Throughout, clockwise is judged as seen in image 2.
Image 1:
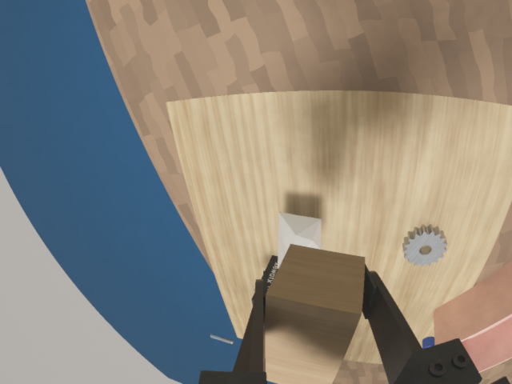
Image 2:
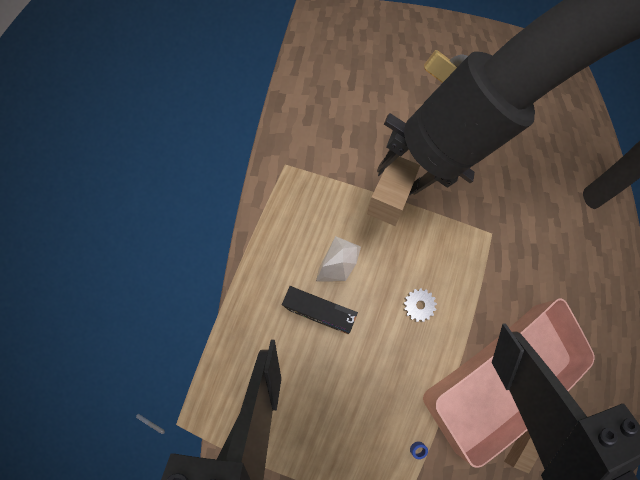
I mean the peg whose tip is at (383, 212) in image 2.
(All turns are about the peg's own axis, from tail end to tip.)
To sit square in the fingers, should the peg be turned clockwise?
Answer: Yes
